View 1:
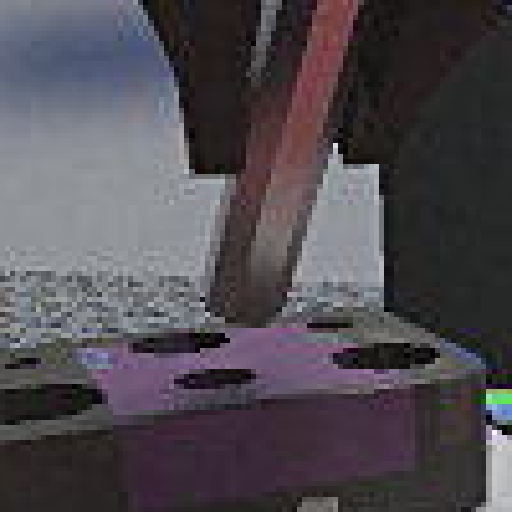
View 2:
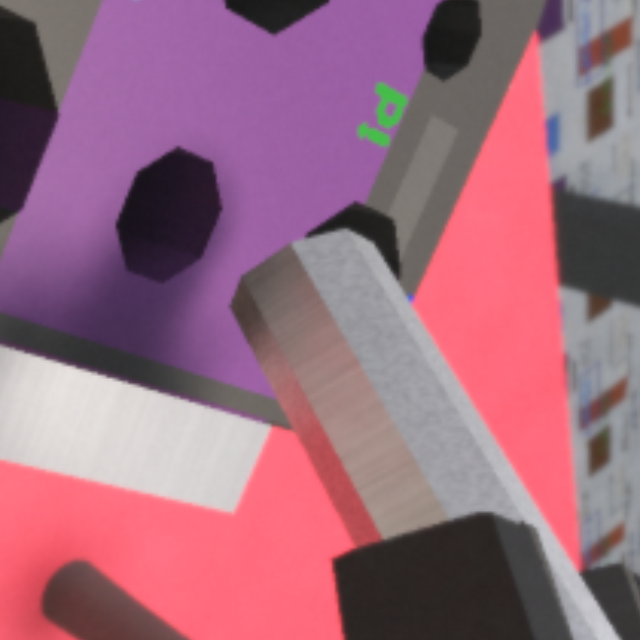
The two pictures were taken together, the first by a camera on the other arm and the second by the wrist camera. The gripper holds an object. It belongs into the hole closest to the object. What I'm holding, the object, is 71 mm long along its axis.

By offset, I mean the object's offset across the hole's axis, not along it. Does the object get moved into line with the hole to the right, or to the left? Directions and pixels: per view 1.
left
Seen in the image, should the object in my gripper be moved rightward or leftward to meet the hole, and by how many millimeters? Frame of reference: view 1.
Leftward, 5.9 mm
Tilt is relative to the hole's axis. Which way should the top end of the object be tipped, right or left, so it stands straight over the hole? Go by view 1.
It should be tipped left.
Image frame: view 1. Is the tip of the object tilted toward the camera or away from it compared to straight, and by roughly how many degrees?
Away from the camera, 36°
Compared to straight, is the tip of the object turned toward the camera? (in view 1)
No
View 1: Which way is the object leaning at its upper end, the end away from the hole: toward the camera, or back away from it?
Toward the camera
